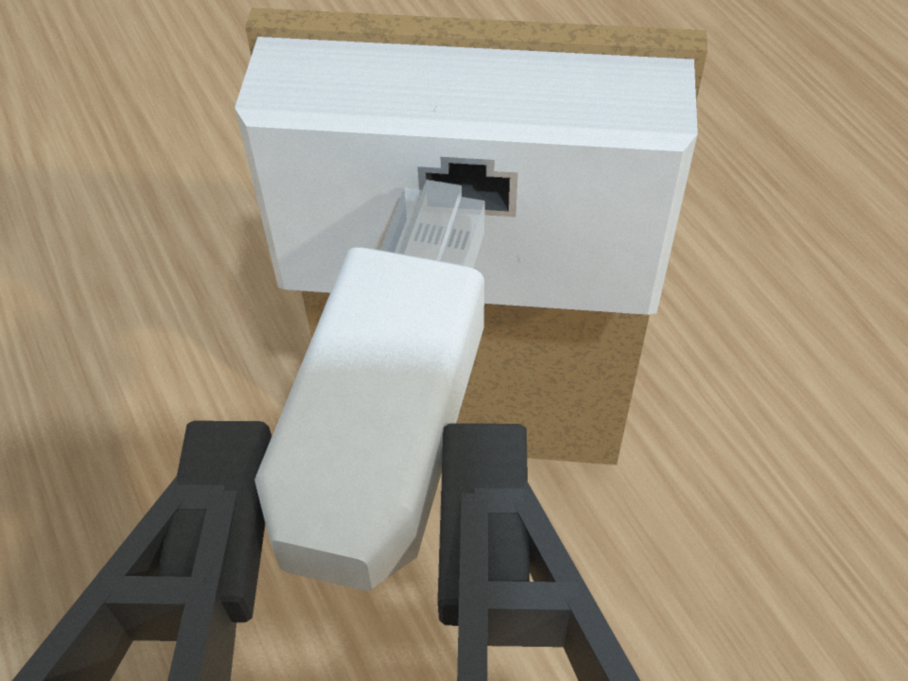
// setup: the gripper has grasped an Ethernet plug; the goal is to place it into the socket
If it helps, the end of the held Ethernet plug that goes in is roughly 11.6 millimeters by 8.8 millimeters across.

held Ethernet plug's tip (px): (445, 209)
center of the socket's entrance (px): (467, 192)
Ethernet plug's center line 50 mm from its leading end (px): (338, 518)
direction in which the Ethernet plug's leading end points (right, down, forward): [0.24, -0.78, 0.57]
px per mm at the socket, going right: 6.9
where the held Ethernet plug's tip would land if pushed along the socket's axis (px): (447, 191)
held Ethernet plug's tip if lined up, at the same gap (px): (465, 209)

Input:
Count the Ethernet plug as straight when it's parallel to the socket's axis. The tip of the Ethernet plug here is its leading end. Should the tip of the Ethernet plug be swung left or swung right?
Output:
It should be swung left.
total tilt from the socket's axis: 8°
